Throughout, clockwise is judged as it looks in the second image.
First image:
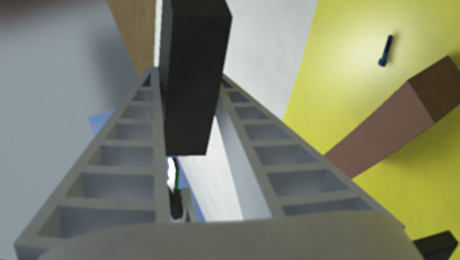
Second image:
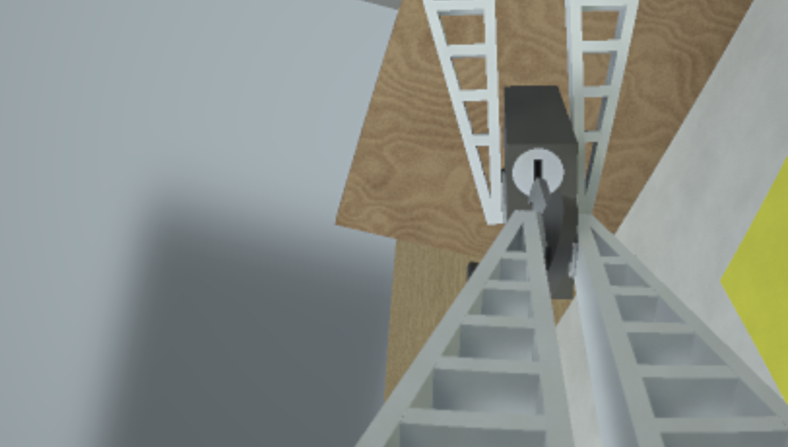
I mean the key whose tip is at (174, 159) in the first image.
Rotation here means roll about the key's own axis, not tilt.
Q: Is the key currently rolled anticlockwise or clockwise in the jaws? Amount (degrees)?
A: 14.2° clockwise

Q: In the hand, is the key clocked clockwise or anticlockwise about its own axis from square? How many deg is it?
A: 14.2° clockwise
